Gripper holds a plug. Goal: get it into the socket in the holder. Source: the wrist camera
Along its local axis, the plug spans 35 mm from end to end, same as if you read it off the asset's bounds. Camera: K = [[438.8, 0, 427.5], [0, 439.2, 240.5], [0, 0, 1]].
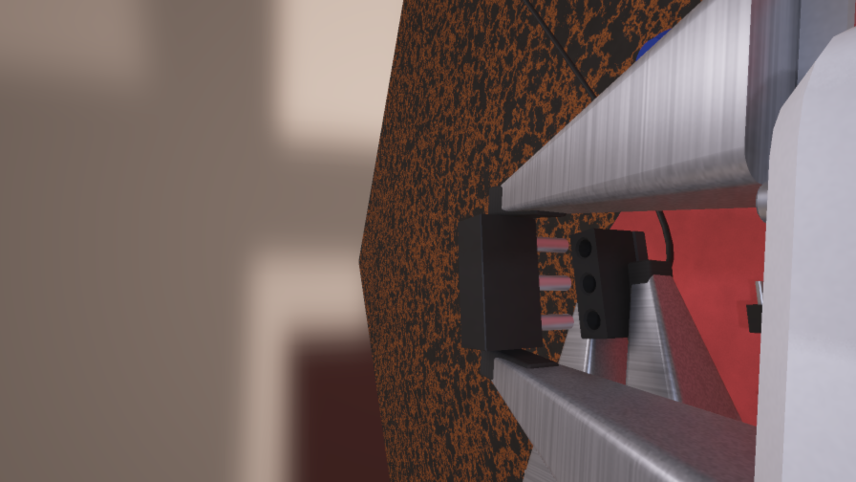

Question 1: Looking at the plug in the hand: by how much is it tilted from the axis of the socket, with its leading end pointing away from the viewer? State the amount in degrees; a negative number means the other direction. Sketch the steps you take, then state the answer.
If it were straight, the plug would be seen about 50° from end-on
It's seen about 47° from end-on
Its tail end leans 50 - 47 = 3° toward the viewer, so its leading end points away from the viewer
Final answer: +3

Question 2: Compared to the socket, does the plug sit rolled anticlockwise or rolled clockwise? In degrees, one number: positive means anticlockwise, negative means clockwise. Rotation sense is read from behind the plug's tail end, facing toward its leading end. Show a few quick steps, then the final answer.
Across its leading end, its midline runs from (563, 239) to (568, 328)
Matched to the socket, that would run from (561, 239) to (570, 328)
So it's rolled about 3° clockwise
Final answer: -3

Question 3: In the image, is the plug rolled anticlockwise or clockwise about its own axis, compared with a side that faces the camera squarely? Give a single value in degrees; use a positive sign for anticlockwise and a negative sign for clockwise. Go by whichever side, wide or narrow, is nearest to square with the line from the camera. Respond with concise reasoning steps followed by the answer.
Across its leading end, its midline runs from (563, 239) to (568, 328)
Square to the camera, that would run from (565, 238) to (566, 328)
So it's rolled about 4° anticlockwise
Final answer: +4

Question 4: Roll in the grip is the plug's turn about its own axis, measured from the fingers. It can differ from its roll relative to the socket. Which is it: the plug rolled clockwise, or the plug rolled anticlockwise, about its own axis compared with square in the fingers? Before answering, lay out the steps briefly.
Across its leading end, its midline runs from (563, 239) to (568, 328)
Square in the fingers, that would run from (568, 238) to (563, 327)
So it's rolled about 9° anticlockwise
Final answer: anticlockwise

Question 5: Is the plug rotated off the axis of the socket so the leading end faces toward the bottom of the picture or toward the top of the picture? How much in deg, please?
0°

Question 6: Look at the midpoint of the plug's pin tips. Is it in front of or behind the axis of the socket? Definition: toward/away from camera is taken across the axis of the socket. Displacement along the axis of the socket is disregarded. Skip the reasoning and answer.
in front

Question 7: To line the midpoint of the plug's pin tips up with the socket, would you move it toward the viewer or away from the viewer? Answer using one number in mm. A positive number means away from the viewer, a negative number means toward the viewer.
+2.7

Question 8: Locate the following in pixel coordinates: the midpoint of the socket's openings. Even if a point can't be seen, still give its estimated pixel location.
(587, 283)

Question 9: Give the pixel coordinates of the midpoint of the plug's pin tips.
(565, 283)

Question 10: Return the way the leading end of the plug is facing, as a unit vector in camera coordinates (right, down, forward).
[0.90, 0.05, 0.43]

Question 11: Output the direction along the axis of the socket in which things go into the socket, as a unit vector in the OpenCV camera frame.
[0.92, 0.04, 0.39]

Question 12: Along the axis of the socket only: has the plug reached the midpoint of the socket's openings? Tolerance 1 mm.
no

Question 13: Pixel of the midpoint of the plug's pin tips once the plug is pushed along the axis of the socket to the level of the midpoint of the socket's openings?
(593, 283)
